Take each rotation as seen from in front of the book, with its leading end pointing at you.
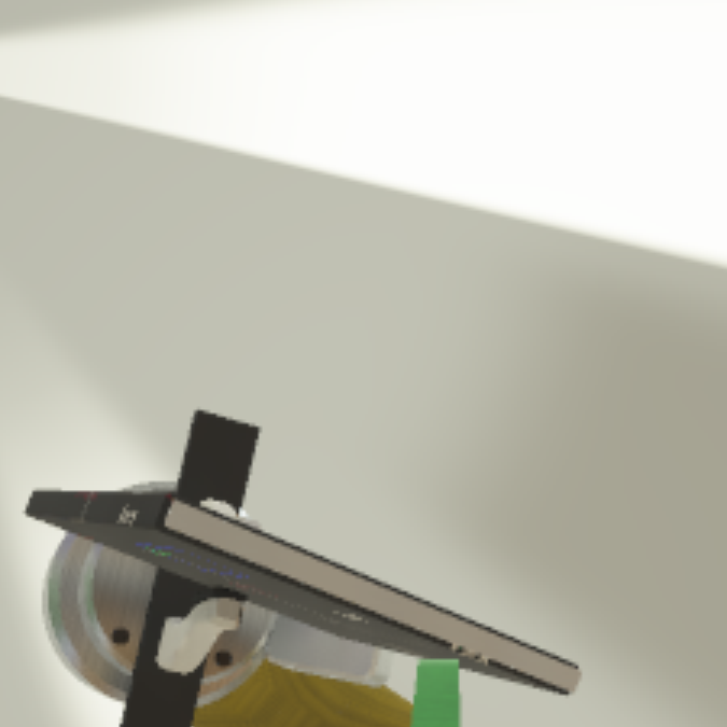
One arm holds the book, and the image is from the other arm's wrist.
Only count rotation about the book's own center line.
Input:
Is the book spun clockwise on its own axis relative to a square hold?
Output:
yes

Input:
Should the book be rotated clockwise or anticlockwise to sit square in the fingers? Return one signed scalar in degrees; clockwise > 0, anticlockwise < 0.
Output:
-7
